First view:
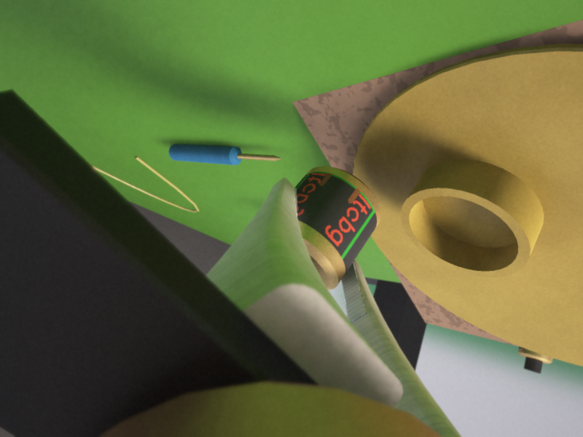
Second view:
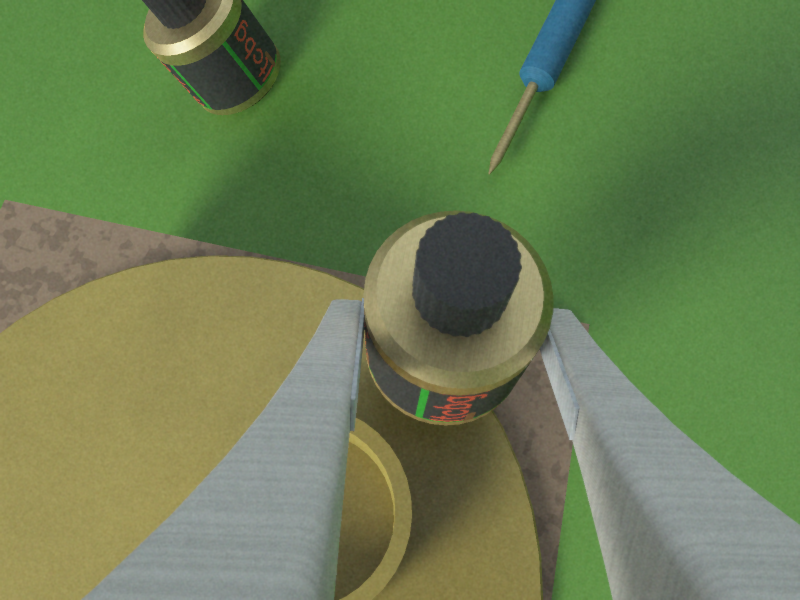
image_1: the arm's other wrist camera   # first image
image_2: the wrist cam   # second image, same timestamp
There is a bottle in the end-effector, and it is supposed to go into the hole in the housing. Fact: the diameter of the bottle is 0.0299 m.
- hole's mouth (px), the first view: x=459, y=235
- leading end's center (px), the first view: x=344, y=196
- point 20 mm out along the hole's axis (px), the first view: x=433, y=286
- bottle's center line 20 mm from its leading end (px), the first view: x=313, y=237
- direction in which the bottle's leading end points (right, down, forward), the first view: [0.56, -0.70, 0.45]
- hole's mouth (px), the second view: x=304, y=511
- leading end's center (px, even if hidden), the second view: x=443, y=350
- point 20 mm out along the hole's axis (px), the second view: x=294, y=498
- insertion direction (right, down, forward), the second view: [-0.03, 0.35, 0.94]
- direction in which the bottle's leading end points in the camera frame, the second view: [-0.03, 0.35, 0.94]
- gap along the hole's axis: 2.0 mm
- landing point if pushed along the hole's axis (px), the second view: x=442, y=353
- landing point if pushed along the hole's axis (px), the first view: x=347, y=192
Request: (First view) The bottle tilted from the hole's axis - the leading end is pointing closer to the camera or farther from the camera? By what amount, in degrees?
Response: 0°
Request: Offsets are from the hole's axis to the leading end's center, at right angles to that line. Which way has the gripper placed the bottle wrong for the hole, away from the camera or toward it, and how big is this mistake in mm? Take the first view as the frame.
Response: Away from the camera, 11.2 mm.
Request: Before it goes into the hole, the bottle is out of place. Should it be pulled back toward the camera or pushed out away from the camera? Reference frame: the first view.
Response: Pulled back
